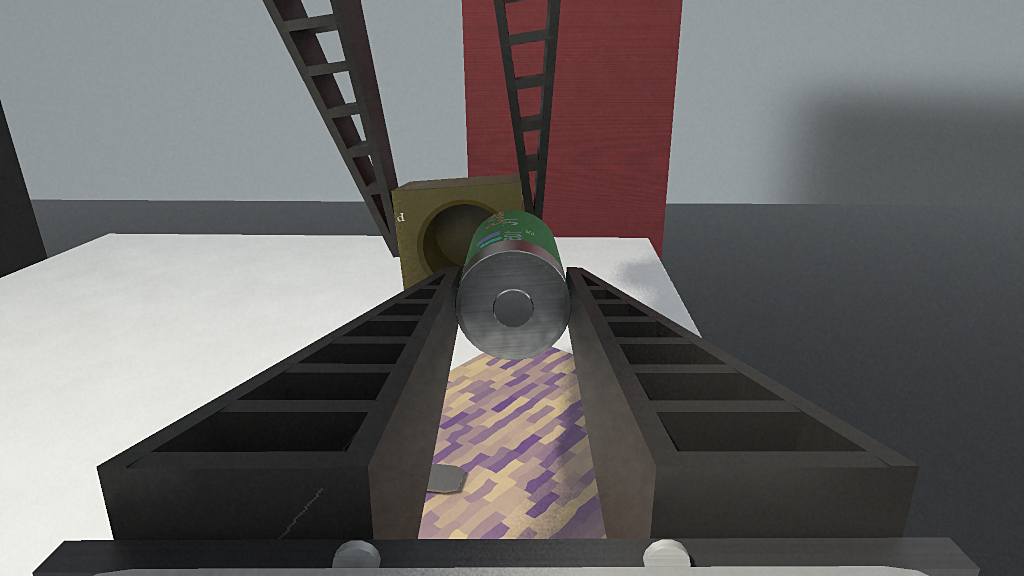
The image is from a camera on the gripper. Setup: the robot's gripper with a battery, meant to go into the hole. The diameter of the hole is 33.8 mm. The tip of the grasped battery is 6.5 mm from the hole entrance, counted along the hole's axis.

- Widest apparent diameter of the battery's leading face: 87 px
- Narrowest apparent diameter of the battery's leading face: 84 px
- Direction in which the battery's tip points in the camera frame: [-0.01, -0.30, 0.95]
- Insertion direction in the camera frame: [0.00, -0.26, 0.97]
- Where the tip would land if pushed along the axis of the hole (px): (513, 249)
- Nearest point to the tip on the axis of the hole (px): (463, 251)
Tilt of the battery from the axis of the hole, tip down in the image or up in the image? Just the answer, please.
Up
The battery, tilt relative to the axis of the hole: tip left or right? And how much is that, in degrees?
Left, 1 deg
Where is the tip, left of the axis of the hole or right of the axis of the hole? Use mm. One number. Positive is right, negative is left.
18.8
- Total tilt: 3 deg
